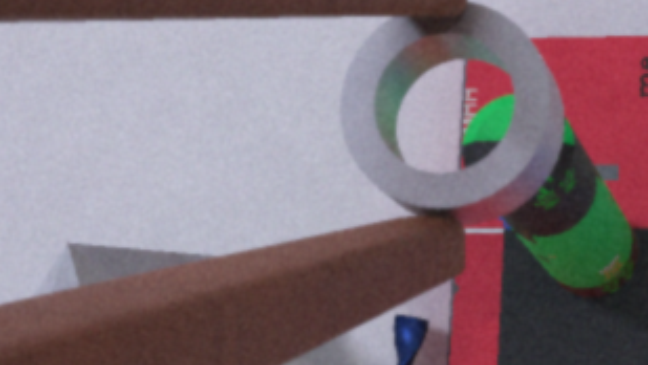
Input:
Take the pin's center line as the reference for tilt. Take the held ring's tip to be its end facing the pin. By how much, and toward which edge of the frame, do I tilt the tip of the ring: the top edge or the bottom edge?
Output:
3° toward the bottom edge

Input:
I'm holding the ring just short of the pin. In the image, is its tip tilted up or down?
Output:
Up

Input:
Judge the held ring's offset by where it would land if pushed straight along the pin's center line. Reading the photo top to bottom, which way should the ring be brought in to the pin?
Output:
Toward the top

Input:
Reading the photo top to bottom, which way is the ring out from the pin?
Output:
Toward the bottom

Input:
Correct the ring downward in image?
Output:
No
